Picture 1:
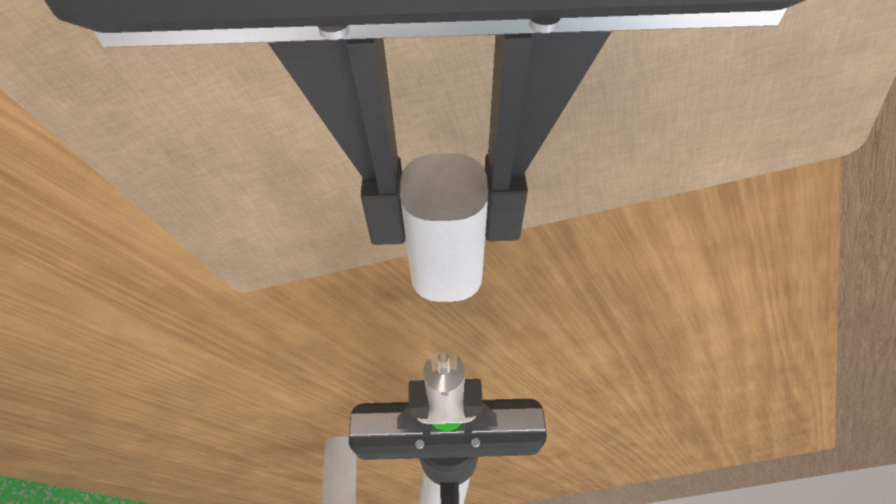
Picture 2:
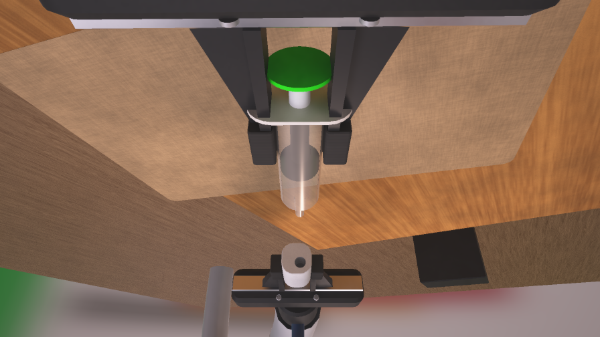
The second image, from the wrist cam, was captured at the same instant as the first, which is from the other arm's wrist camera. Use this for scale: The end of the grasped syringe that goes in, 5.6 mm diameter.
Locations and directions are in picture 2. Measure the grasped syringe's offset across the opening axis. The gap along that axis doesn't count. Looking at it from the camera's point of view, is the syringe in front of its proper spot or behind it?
behind
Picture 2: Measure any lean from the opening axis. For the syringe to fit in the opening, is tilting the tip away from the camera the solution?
Yes
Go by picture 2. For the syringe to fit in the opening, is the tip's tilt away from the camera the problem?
No
